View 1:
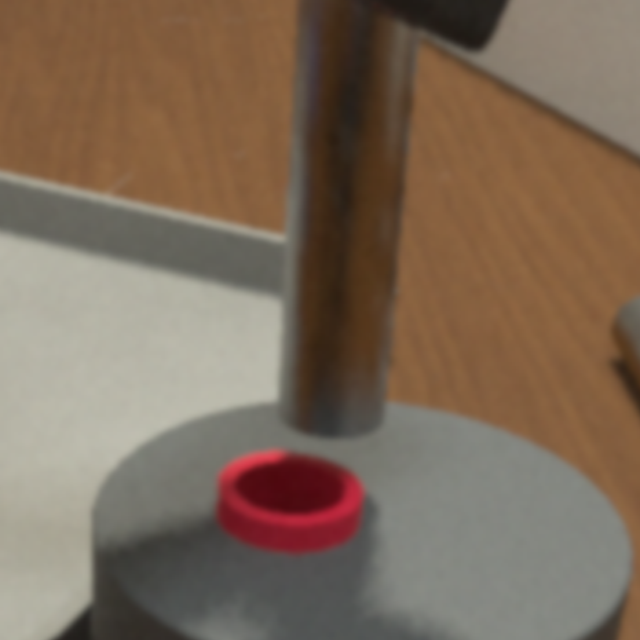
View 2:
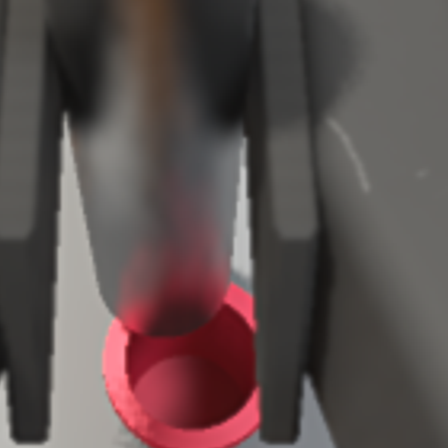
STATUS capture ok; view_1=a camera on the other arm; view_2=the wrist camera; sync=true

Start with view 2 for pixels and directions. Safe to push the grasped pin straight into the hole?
No. Shift the grasped pin 2.6 mm to the right and 6.9 mm toward the bottom of the picture. Then slide it straight in.
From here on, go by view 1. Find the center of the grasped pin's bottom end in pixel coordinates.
(330, 414)
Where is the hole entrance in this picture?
(290, 486)
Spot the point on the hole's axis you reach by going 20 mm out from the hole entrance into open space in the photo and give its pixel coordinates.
(301, 318)
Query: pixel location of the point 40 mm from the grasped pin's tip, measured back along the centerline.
(356, 46)
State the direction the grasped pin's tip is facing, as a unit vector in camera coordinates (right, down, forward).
[-0.07, 0.82, 0.56]
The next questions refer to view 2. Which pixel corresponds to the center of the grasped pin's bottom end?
(163, 270)
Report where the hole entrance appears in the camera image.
(192, 360)
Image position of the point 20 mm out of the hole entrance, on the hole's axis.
(196, 312)
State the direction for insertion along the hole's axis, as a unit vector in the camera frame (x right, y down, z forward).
[0.02, 0.39, 0.92]
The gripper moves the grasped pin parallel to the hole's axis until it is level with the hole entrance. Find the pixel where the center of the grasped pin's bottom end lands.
(163, 286)
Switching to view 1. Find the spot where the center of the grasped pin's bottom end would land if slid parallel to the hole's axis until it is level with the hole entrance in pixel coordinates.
(326, 462)
